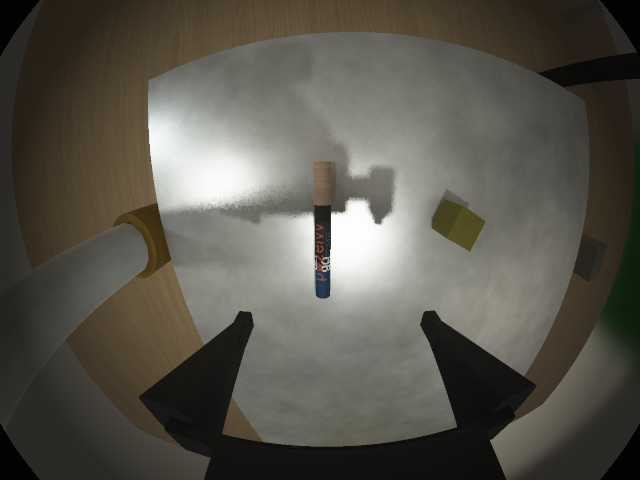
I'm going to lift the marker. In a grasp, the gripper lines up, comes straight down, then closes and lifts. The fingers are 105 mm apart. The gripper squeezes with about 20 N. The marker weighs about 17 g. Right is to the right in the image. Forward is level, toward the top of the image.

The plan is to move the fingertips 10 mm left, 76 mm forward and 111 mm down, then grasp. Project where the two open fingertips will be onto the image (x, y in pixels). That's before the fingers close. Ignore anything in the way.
(268, 178) and (378, 179)

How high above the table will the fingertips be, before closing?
6 mm

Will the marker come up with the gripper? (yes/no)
yes
